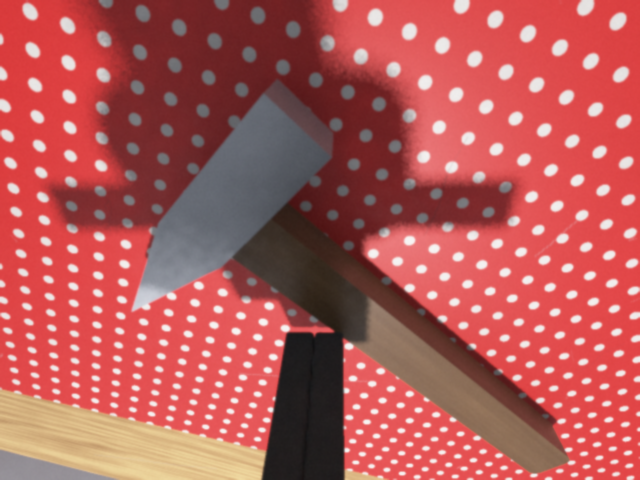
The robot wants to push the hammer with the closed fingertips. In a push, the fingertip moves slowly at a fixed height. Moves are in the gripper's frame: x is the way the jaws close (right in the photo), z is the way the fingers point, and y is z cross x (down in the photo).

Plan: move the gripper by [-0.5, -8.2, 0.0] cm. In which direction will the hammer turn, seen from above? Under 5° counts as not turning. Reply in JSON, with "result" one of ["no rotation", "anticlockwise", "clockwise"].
{"result": "anticlockwise"}

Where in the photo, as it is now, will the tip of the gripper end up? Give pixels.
[279, 100]

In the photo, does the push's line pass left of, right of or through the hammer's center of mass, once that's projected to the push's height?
Right of it
